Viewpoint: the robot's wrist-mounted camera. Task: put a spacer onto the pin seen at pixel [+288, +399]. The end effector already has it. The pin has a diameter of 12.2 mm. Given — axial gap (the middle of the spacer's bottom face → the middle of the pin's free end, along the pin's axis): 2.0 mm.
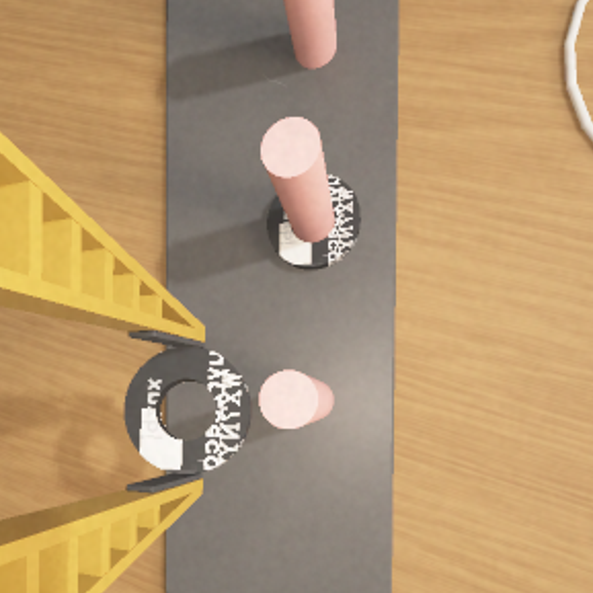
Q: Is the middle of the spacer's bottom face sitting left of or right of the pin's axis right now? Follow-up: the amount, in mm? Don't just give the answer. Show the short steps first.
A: Leading end at (189, 411), pin at (288, 399)
Gap along the axis ≈ 2.0 mm
Pushed straight on, it lands at (192, 410)
Its miss has a component of 95.5 px left
Scale that way ≈ 4.62 px/mm
Offset = 95.5 / 4.62 = 20.7 mm
So: 20.7 mm left
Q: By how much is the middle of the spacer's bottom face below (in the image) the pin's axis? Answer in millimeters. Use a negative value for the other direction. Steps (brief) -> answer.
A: Leading end at (189, 411), pin at (288, 399)
Gap along the axis ≈ 2.0 mm
Pushed straight on, it lands at (192, 410)
Its miss has a component of 11.4 px down in the image
Scale that way ≈ 4.72 px/mm
Offset = 11.4 / 4.72 = 2.4 mm
So: 2.4
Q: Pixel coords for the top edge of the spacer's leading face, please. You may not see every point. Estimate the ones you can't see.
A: (190, 349)
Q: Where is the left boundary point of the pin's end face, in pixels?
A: (259, 399)
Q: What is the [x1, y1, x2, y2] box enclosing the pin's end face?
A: [259, 370, 317, 428]
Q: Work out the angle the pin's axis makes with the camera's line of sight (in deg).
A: 8
